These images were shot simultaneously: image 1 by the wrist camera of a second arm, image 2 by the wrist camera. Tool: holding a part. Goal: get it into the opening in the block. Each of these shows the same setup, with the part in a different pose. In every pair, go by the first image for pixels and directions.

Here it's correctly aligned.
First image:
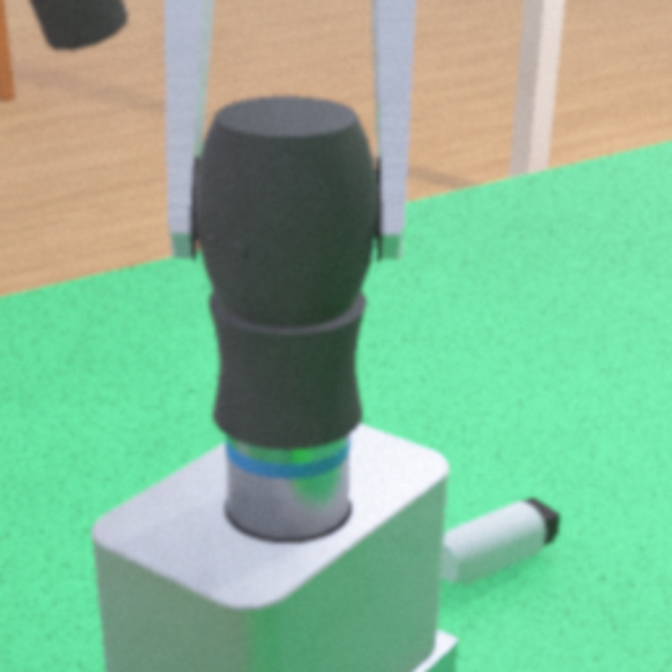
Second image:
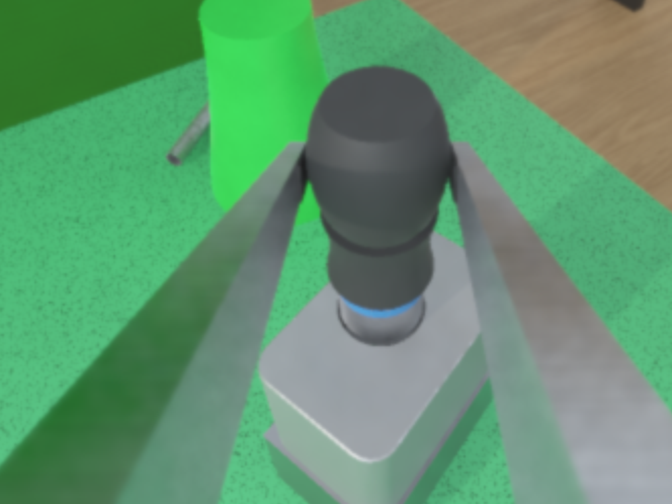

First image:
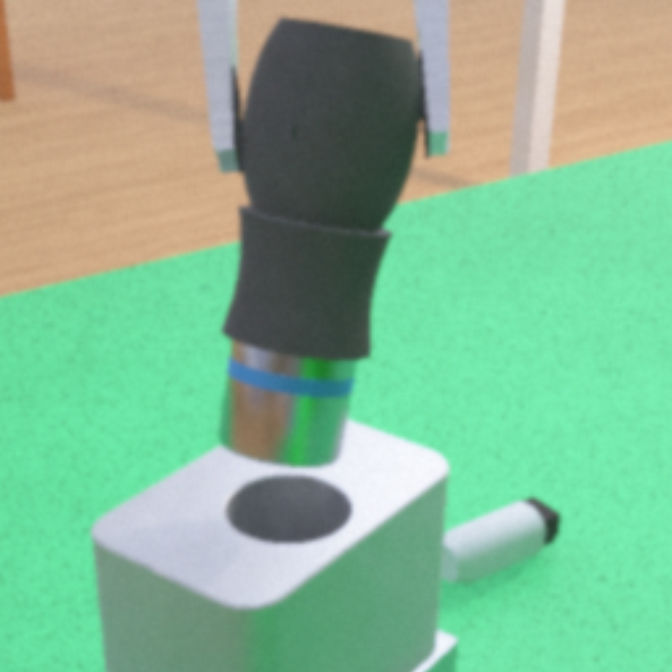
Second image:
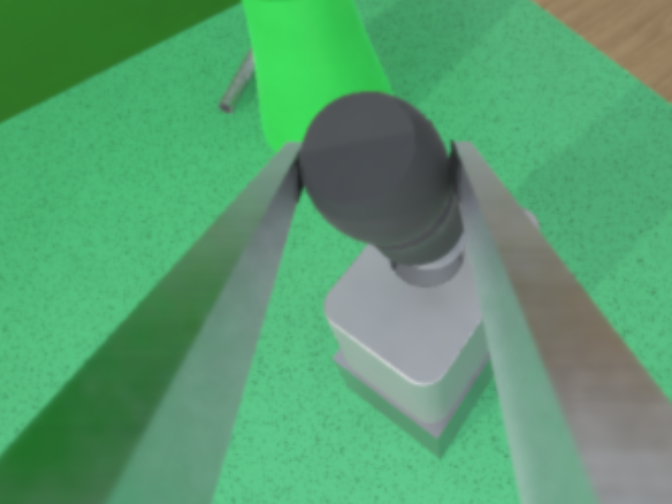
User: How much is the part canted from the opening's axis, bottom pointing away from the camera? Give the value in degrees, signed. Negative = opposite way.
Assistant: -15
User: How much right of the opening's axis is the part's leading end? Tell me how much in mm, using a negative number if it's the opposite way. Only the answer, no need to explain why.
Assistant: -2
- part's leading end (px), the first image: [278, 449]
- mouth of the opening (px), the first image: [288, 507]
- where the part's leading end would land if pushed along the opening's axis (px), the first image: [279, 507]

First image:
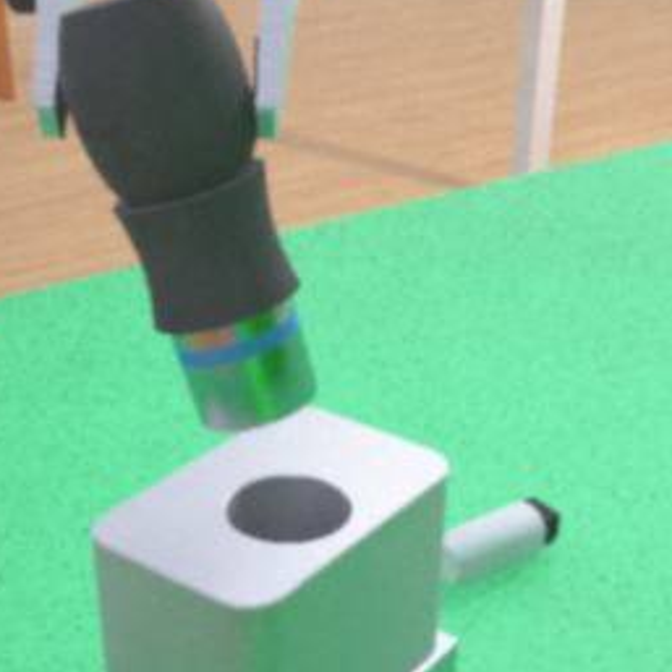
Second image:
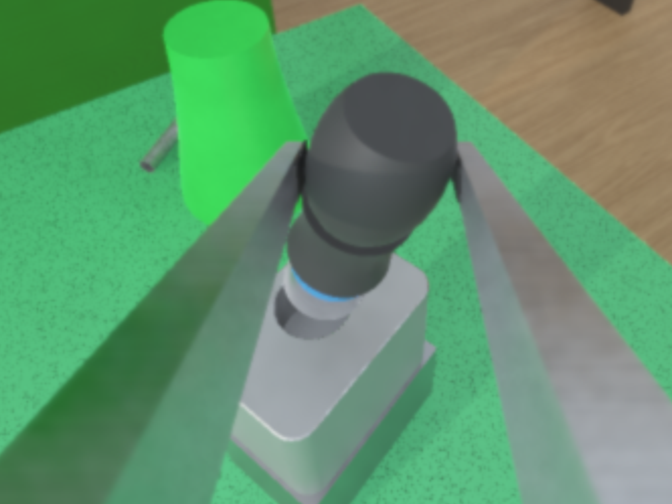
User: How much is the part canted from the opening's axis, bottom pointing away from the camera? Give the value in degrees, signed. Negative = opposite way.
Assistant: -7
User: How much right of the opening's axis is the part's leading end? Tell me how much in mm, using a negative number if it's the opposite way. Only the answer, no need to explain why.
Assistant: -6
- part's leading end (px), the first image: [260, 405]
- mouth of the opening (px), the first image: [288, 507]
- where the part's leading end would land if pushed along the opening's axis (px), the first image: [261, 493]

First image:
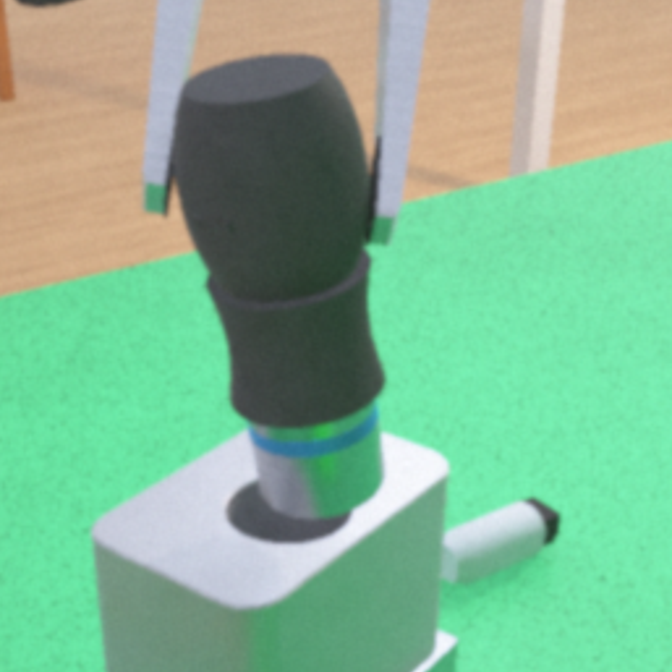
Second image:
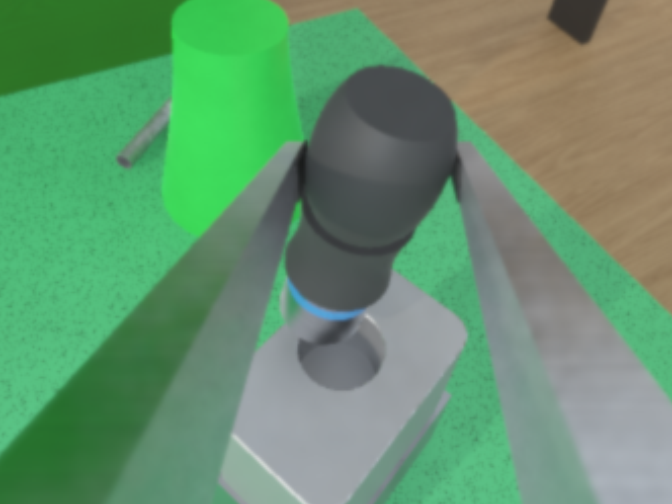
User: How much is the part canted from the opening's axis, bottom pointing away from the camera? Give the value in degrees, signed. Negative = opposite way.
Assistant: 2
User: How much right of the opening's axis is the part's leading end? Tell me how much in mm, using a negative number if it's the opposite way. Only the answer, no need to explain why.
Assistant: 7
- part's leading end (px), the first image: [323, 483]
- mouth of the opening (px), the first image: [288, 507]
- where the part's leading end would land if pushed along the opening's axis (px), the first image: [323, 525]

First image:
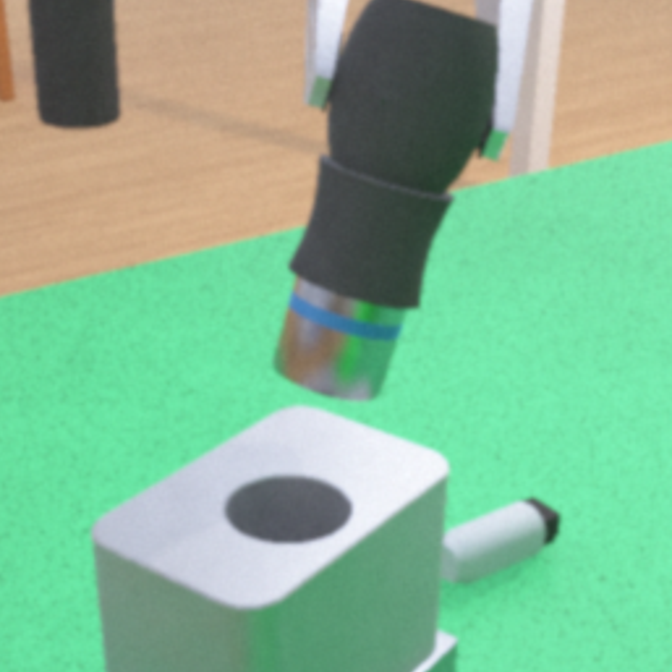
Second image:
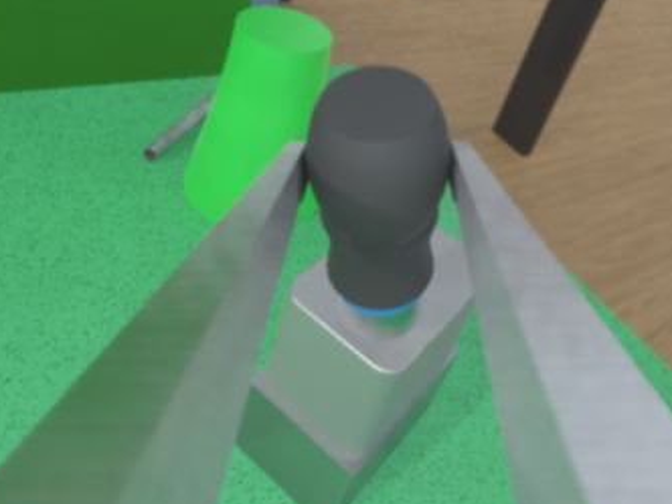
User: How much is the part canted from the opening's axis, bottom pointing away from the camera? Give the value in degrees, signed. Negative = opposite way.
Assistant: -11
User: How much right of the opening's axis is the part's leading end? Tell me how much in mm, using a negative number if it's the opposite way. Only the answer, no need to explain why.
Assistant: 8
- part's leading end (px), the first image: [325, 380]
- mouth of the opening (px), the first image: [288, 507]
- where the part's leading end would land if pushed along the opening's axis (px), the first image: [324, 433]

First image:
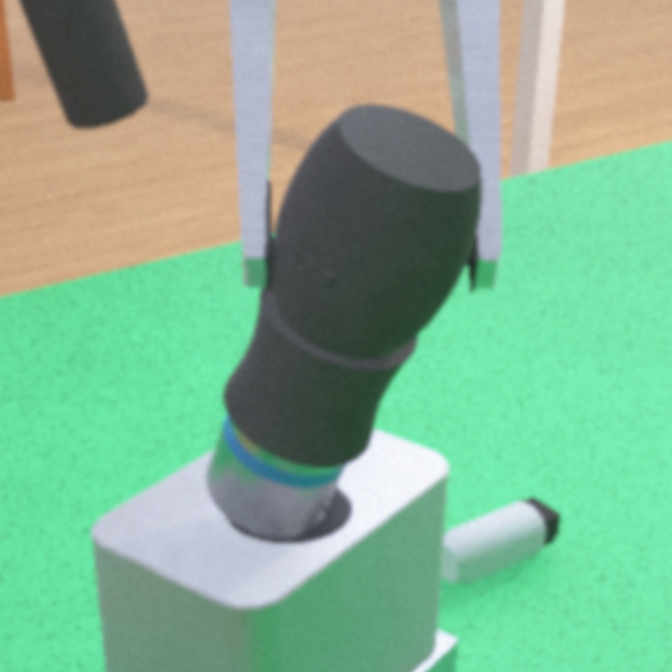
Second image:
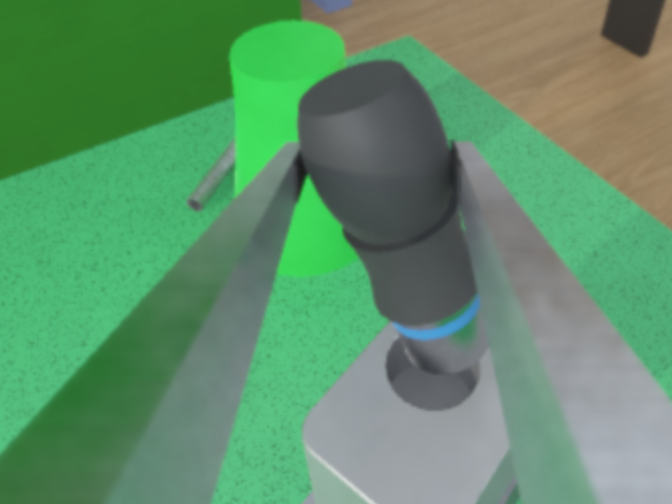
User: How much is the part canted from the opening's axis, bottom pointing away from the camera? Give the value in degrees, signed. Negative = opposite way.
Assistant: 12
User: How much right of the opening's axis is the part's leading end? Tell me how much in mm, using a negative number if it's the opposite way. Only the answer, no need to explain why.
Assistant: -5
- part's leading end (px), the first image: [264, 493]
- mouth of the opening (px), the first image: [288, 507]
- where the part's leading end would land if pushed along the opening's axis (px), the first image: [265, 518]
